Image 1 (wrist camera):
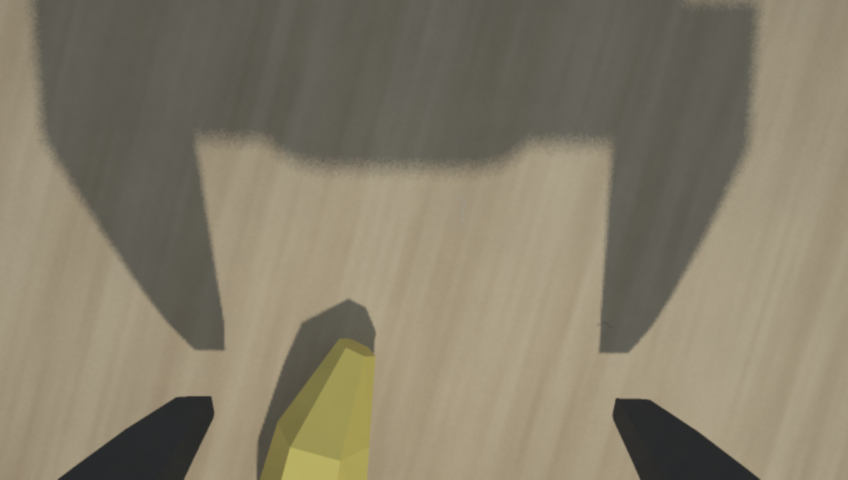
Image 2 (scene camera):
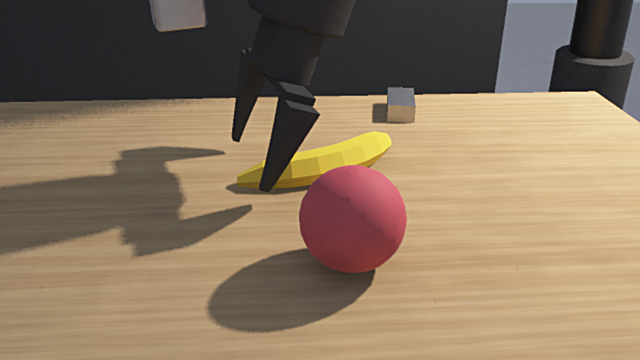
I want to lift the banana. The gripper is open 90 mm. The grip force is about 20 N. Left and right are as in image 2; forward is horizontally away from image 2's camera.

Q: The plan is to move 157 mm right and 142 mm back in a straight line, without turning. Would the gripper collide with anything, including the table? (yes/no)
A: yes
